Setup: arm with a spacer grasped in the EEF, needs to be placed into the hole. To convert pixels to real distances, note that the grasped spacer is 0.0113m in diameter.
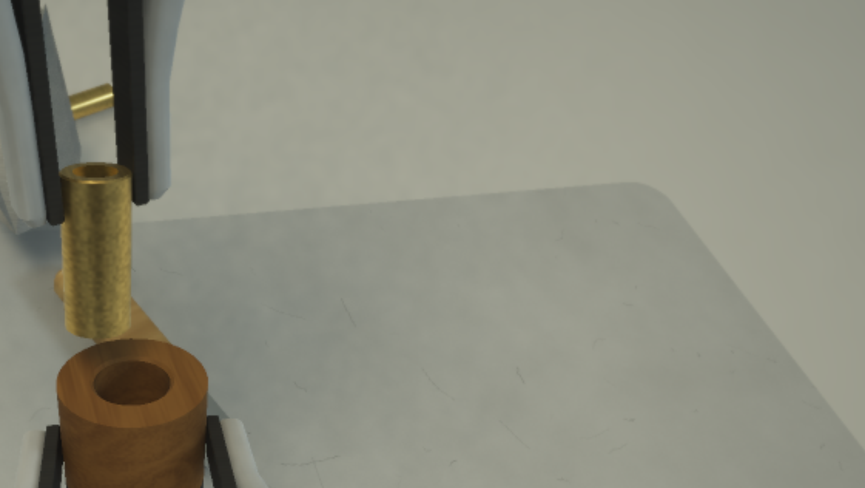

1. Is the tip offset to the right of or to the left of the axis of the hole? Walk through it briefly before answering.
Tip at (98, 323), hole at (131, 379)
Gap along the axis ≈ 9.6 mm
Pushed straight in, it lands at (100, 369)
Its miss has a component of 30.8 px to the left
Scale that way ≈ 5.64 px/mm
Offset = 30.8 / 5.64 = 5.5 mm
Answer: Left

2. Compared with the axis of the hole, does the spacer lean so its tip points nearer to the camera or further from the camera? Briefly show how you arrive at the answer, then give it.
If it were straight, the spacer would be seen about 59° from end-on
It's seen about 64° from end-on
Its back end leans 64 - 59 = 5° further from the camera, so its tip points nearer to the camera
Answer: Nearer

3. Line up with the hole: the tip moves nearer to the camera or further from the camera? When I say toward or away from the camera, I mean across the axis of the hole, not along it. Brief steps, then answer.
Tip at (98, 323), hole at (131, 379)
Gap along the axis ≈ 9.6 mm
Pushed straight in, it lands at (100, 369)
Its miss has a component of 11.4 px further from the camera
Scale that way ≈ 3.27 px/mm
Offset = 11.4 / 3.27 = 3.5 mm
Answer: Nearer

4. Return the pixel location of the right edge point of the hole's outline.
(170, 378)

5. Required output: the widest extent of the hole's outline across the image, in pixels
77 px

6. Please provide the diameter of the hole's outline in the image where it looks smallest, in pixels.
45 px

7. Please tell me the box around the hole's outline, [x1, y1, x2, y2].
[93, 358, 170, 403]

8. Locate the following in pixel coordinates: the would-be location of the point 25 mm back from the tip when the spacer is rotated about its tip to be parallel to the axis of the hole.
(90, 183)
